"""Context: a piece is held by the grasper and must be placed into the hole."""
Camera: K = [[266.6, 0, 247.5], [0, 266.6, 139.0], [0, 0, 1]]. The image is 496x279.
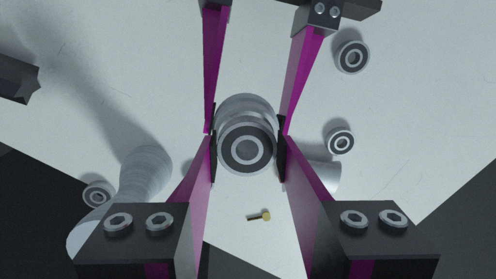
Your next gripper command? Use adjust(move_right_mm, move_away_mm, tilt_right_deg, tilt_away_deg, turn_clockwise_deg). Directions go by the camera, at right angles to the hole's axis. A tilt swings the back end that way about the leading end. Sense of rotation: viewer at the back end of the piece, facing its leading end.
adjust(-0.1, -0.1, 0, 0, 0)
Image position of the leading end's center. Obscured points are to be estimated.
x=246, y=142
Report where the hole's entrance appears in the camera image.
x=246, y=138
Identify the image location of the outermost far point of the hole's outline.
x=248, y=163
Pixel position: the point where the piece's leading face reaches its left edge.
x=218, y=144
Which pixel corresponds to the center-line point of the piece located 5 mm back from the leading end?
x=246, y=146
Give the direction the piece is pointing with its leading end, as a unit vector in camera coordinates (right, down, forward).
[-0.03, -0.38, 0.92]
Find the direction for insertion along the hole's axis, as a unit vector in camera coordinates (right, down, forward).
[-0.03, -0.39, 0.92]
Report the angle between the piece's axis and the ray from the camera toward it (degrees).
23.4
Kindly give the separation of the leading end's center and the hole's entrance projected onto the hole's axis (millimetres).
6
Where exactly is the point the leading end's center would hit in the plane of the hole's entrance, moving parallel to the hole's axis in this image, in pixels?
x=246, y=138
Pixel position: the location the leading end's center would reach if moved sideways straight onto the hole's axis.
x=246, y=142
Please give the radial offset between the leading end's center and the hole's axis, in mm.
0
